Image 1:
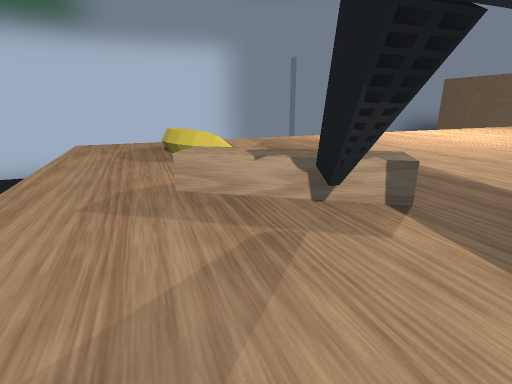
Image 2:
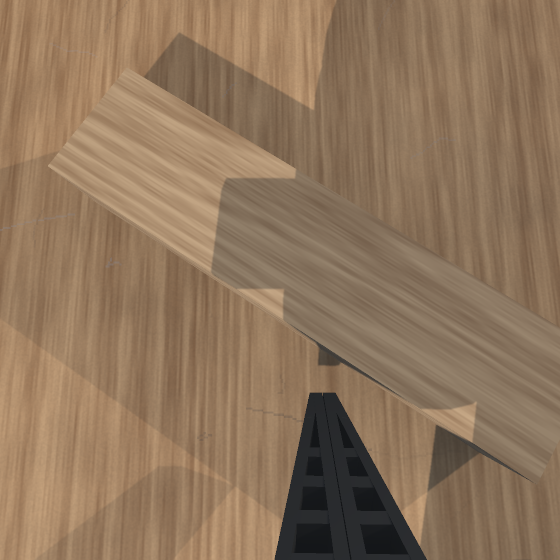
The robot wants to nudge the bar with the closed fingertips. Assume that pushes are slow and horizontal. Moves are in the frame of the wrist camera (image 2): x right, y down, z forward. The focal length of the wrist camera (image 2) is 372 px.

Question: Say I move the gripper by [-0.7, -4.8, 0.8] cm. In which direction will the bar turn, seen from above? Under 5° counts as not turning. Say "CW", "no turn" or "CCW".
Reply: no turn

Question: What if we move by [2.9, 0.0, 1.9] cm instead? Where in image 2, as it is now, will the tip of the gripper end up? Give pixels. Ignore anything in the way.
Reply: [407, 394]
